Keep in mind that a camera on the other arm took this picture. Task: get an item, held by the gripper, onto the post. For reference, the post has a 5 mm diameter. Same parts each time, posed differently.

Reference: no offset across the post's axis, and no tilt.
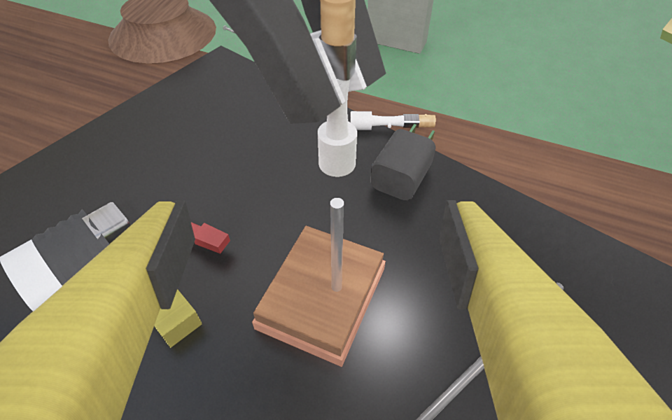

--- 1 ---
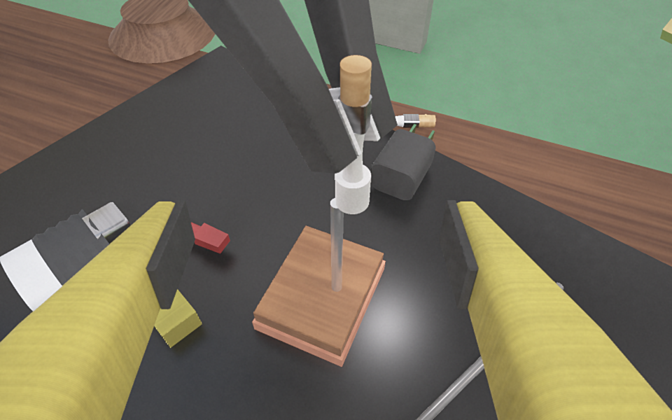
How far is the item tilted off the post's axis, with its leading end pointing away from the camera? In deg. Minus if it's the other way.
0
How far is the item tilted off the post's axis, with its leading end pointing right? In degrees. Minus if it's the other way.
1
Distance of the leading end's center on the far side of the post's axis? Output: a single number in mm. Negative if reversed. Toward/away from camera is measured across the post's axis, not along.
-1.0
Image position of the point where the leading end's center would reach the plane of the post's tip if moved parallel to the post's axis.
(352, 205)

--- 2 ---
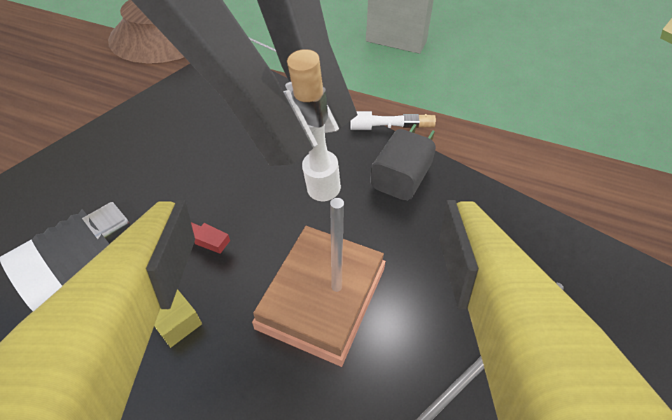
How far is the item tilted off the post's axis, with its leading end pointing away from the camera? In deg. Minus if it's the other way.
5
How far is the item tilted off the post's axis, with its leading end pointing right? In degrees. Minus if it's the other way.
4
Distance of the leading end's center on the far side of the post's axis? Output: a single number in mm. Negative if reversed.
3.5
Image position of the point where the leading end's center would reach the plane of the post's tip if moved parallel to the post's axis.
(324, 196)
